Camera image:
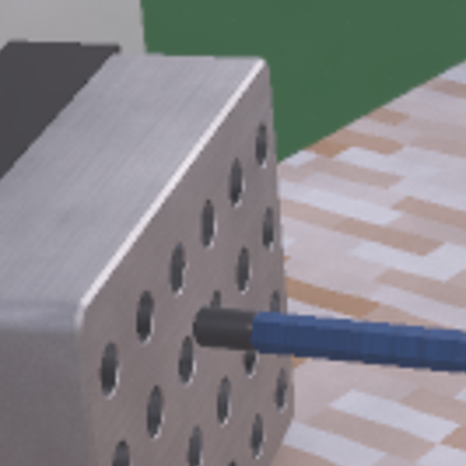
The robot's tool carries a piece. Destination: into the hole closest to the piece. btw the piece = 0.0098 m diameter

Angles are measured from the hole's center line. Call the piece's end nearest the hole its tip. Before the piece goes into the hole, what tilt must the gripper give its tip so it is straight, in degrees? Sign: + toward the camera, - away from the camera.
+4°
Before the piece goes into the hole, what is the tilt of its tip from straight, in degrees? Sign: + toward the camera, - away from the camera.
-4°
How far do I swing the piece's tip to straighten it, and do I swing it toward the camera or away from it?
4°, toward the camera
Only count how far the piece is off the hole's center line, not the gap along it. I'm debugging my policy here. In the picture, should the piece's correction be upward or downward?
Upward
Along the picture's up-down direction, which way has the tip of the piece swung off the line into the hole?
Upward
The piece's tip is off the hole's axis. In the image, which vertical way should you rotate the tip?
Down
